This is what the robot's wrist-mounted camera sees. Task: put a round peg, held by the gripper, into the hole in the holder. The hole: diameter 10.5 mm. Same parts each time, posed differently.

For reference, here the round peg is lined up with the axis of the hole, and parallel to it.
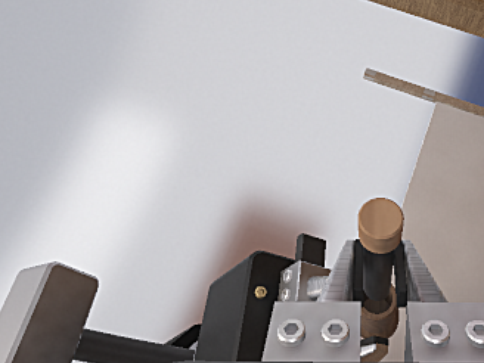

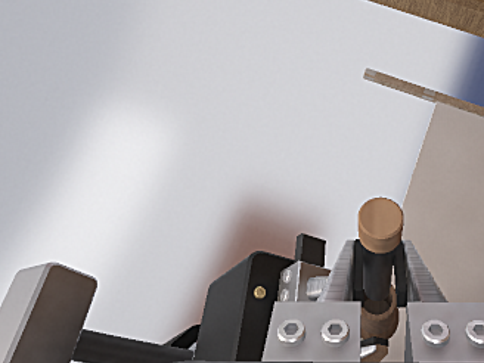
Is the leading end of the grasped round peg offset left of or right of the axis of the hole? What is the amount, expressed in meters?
0.000 m
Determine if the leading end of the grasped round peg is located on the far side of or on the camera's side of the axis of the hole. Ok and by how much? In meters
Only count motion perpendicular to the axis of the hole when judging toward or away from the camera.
0.000 m
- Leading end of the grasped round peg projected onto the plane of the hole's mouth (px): (376, 296)

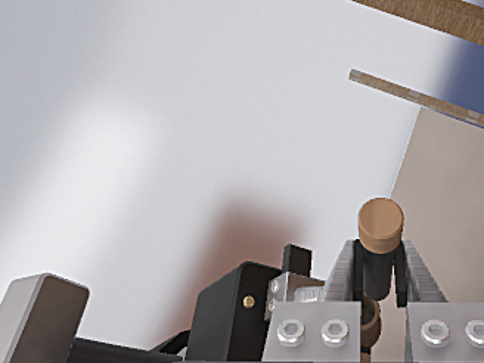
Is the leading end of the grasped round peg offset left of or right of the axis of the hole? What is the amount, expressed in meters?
Right, 0.005 m
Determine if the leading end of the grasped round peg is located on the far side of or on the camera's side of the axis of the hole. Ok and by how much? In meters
Far side, 0.001 m
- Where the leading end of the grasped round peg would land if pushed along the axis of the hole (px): (374, 309)

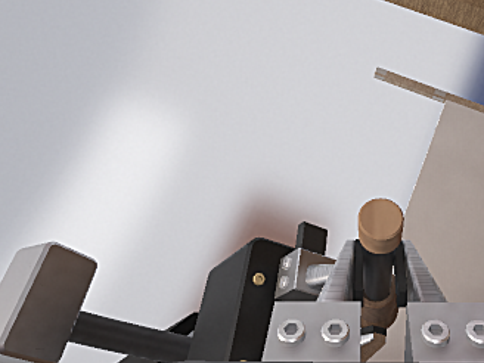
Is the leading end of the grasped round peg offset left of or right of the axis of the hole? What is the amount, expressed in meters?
Right, 0.001 m
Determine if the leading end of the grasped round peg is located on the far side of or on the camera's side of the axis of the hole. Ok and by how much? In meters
Camera's side, 0.001 m
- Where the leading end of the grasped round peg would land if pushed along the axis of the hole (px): (377, 289)

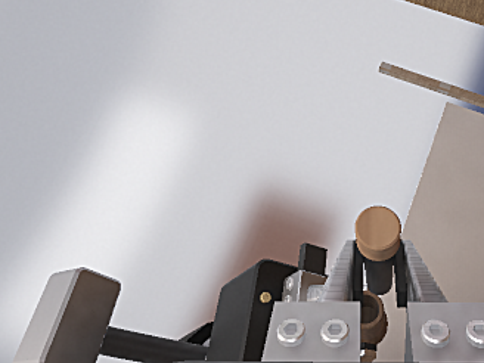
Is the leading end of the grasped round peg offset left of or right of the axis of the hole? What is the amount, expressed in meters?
Right, 0.005 m
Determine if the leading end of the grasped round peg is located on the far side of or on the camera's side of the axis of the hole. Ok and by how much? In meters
0.000 m
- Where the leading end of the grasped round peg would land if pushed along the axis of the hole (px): (379, 309)

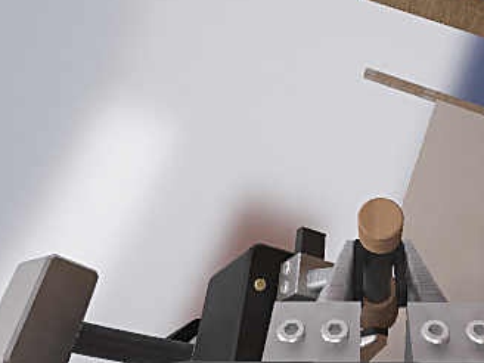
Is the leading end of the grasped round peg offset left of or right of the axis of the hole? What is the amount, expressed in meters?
0.000 m
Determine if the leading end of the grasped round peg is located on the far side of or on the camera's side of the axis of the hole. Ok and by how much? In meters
Camera's side, 0.002 m
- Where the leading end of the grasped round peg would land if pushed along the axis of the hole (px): (376, 295)

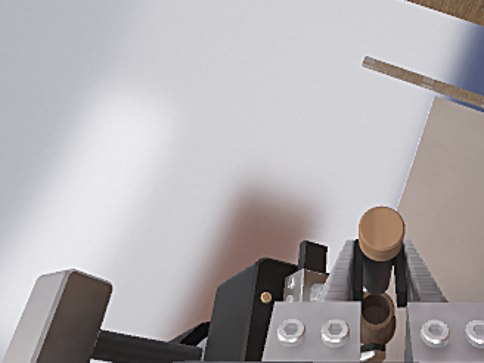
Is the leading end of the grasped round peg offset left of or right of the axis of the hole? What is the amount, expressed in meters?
0.000 m
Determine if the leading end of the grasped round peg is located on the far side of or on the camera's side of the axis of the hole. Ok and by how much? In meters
Far side, 0.002 m
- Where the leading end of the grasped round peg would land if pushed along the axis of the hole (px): (375, 303)

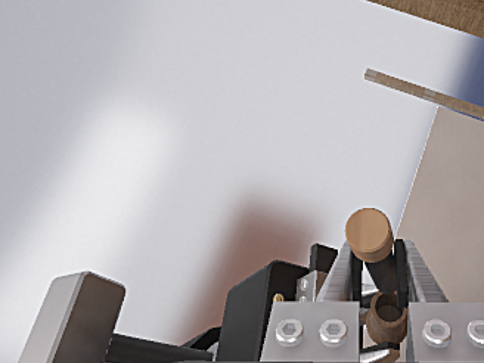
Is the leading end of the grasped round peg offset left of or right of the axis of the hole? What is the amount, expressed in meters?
Left, 0.002 m
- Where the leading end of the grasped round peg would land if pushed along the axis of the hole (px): (385, 306)
